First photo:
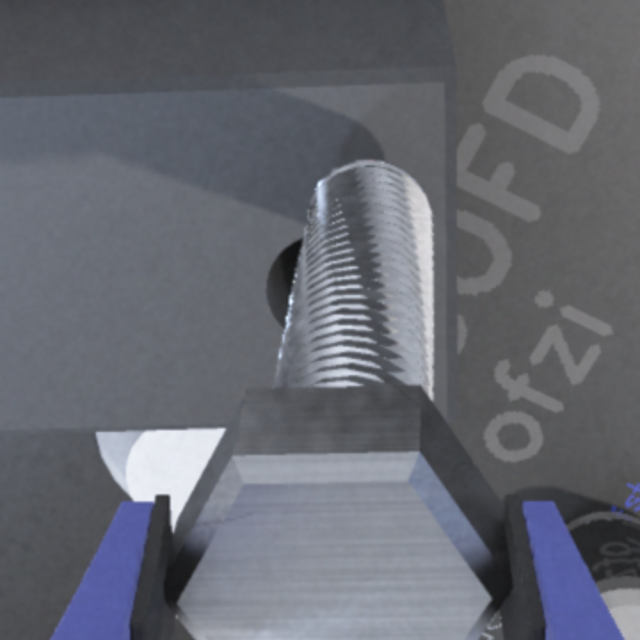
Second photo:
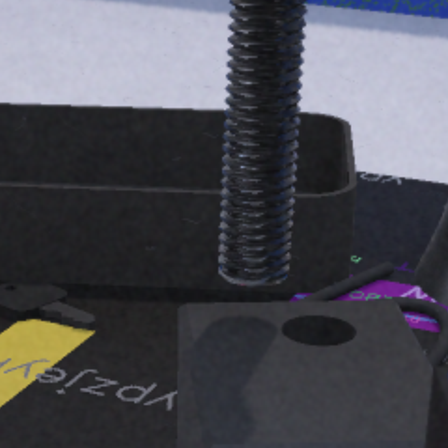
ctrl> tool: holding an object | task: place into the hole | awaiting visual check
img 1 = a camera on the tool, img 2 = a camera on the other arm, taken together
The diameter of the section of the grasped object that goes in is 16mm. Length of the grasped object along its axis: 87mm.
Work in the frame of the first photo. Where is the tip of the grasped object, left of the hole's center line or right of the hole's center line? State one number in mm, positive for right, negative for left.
5.5

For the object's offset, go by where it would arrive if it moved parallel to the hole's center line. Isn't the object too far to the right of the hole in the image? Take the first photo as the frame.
Yes

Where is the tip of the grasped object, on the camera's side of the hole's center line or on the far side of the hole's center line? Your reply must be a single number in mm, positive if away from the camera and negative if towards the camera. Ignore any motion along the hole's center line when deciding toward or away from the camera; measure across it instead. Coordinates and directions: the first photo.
-14.5

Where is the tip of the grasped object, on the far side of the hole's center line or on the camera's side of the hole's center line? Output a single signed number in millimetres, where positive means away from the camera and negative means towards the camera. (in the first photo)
-14.5

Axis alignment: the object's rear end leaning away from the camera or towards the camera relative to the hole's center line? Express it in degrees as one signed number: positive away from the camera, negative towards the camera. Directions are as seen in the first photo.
1

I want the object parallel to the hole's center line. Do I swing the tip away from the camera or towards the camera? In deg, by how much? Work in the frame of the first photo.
away, 1°
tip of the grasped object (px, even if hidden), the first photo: (370, 217)
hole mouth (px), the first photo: (326, 290)
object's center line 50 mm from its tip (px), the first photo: (353, 394)
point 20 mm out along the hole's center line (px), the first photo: (323, 350)
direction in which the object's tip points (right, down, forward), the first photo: [0.05, -0.49, 0.87]
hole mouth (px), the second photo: (318, 330)
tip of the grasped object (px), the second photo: (253, 274)
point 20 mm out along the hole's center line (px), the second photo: (324, 244)
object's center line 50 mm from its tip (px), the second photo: (265, 49)
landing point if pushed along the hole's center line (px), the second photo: (251, 319)
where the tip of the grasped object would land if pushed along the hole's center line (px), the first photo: (369, 189)

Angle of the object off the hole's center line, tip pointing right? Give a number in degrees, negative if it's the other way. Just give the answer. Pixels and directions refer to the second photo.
-1

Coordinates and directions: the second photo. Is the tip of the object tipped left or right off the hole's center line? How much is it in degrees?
left, 1°
